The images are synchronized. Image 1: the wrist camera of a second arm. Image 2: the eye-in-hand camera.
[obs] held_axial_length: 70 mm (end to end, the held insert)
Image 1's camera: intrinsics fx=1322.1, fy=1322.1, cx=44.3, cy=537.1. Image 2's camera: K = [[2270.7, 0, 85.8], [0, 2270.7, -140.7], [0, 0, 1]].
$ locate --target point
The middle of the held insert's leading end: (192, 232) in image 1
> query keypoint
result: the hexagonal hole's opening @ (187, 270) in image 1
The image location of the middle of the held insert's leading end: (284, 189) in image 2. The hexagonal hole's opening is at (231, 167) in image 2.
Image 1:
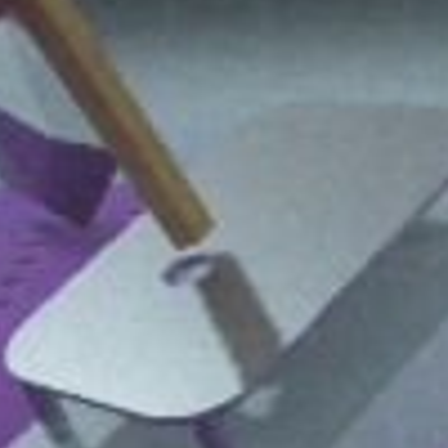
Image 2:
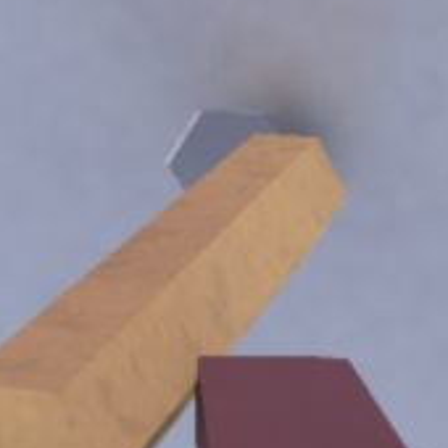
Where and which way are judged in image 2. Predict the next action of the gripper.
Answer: Tilt the held insert's tail end 10° right and 6° to the far side, pivoting on its tip. Shift the held insert 4.0 mm left. Then slide it straight in.
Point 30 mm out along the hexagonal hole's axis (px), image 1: (128, 116)
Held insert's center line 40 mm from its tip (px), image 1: (66, 43)
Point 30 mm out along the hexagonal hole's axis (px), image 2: (214, 307)
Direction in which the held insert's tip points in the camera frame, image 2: [0.25, -0.03, 0.97]
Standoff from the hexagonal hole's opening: 4.9 mm
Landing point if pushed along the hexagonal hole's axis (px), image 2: (285, 169)
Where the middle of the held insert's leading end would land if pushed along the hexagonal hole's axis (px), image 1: (201, 256)
